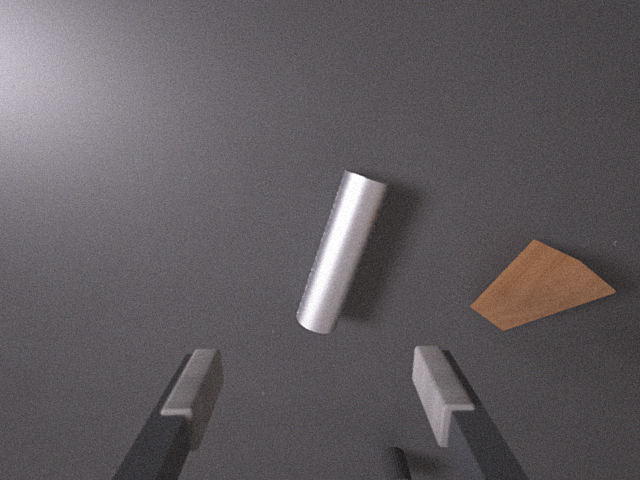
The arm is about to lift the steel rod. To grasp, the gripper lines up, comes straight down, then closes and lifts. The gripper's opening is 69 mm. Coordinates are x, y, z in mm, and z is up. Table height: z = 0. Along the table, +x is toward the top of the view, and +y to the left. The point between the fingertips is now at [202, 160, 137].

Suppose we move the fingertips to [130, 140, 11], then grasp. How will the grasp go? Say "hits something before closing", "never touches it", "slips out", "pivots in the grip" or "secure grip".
never touches it

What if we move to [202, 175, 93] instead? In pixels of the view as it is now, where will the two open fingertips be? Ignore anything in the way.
[215, 308] and [358, 306]

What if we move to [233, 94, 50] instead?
[370, 224] and [489, 222]

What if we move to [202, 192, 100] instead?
[172, 315] and [321, 313]

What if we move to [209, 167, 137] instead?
[200, 348] and [394, 346]
